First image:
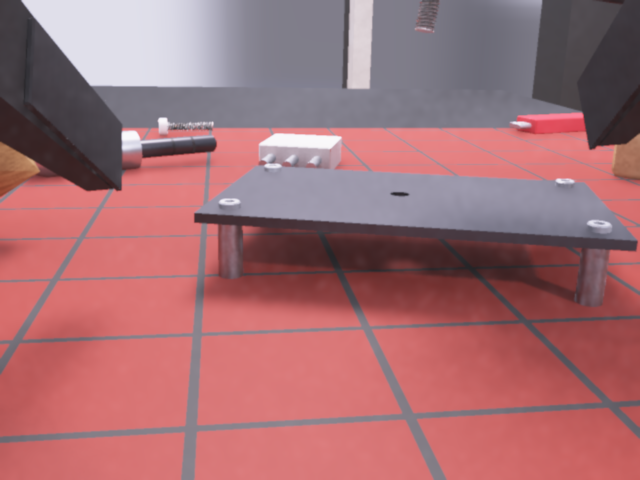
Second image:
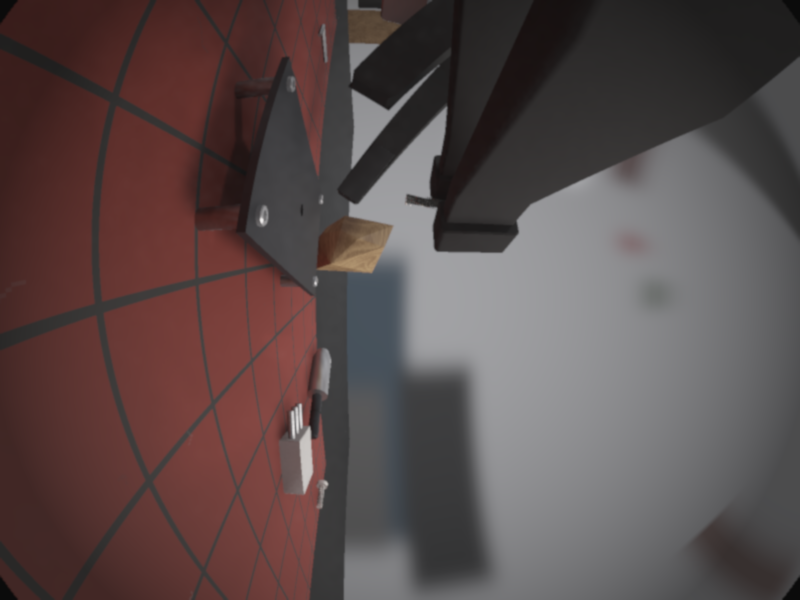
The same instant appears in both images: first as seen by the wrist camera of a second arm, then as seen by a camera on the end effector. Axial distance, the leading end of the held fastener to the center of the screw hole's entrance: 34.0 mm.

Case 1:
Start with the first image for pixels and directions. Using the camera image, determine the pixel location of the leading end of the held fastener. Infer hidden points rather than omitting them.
(424, 31)
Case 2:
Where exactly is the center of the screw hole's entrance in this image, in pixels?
(399, 194)
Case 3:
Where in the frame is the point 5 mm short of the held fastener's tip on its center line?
(429, 5)
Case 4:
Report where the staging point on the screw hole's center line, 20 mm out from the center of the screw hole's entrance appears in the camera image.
(404, 100)
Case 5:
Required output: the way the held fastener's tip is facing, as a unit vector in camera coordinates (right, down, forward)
[-0.17, 0.97, 0.16]
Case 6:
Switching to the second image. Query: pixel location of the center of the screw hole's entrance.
(301, 210)
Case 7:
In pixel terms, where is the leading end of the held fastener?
(405, 199)
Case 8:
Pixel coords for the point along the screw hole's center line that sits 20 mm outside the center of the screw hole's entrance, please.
(361, 210)
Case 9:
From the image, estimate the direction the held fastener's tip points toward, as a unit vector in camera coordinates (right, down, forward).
[-0.99, -0.16, 0.03]
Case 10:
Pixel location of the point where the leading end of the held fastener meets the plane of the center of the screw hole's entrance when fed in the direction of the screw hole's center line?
(301, 197)
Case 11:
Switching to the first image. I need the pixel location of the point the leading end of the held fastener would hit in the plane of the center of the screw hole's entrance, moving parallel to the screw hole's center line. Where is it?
(414, 198)
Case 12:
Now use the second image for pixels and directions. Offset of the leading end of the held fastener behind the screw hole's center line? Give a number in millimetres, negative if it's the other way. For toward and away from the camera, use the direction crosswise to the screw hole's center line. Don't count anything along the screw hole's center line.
-1.6
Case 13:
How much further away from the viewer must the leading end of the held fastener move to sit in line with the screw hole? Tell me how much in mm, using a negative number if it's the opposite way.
1.6
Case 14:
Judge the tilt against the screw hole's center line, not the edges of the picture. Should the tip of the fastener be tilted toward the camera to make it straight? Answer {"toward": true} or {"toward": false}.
{"toward": true}
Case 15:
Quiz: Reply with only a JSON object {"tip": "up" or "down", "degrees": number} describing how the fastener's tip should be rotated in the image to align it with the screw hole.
{"tip": "down", "degrees": 5}
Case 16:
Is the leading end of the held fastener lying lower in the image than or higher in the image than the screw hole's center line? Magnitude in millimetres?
4.2 mm higher
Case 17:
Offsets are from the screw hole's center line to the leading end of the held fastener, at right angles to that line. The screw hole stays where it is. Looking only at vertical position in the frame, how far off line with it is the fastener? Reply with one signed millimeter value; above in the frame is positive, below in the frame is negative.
+4.2 mm
